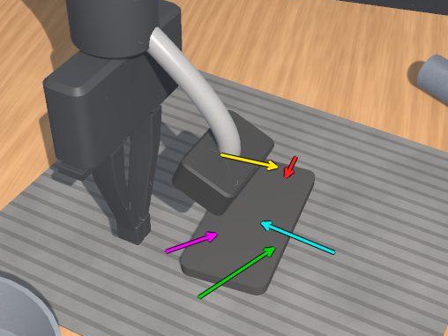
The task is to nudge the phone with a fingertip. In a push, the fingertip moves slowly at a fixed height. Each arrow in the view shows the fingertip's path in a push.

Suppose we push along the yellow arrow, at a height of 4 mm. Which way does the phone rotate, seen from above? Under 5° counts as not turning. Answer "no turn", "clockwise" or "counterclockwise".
clockwise
